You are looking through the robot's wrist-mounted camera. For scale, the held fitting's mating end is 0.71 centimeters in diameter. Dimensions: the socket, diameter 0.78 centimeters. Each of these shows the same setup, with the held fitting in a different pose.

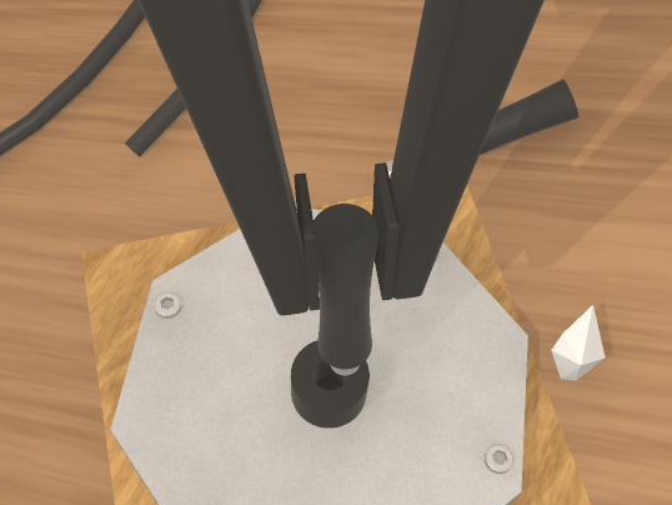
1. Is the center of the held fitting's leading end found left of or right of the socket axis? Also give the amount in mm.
Right, 3 mm
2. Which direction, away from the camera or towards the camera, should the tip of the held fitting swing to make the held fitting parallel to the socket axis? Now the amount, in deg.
Towards, 1°
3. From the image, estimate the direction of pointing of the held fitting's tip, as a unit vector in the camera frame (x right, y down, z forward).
[0.00, 0.49, 0.87]

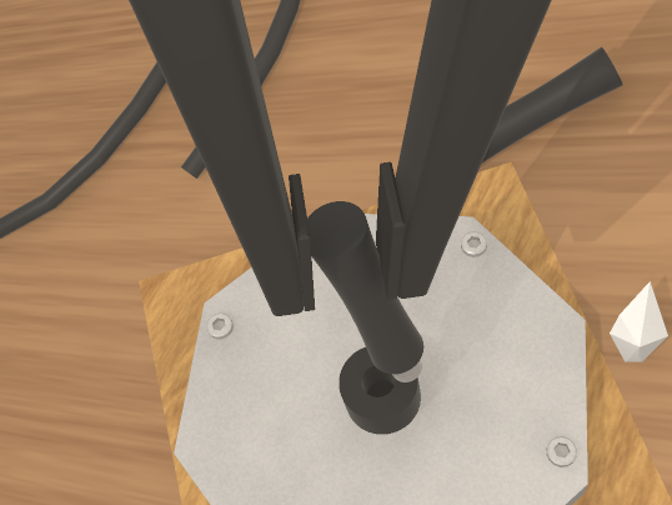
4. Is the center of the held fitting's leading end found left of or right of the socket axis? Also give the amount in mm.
Right, 7 mm
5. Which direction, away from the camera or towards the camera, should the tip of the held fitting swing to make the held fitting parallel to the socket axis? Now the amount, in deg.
Away, 6°
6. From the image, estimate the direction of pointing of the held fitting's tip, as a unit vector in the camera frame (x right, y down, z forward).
[0.28, 0.52, 0.81]

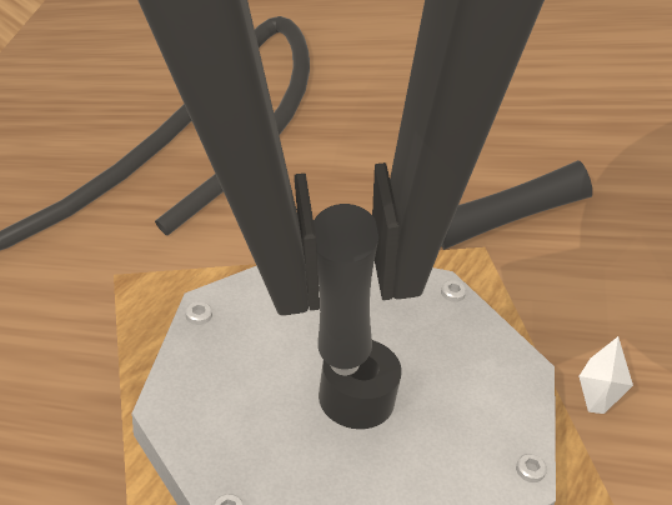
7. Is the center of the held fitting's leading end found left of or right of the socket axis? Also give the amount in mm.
Left, 4 mm
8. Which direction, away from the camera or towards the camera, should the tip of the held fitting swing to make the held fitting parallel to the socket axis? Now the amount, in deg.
Towards, 19°
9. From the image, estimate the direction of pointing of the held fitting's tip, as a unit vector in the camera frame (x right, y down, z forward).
[0.00, 0.49, 0.87]
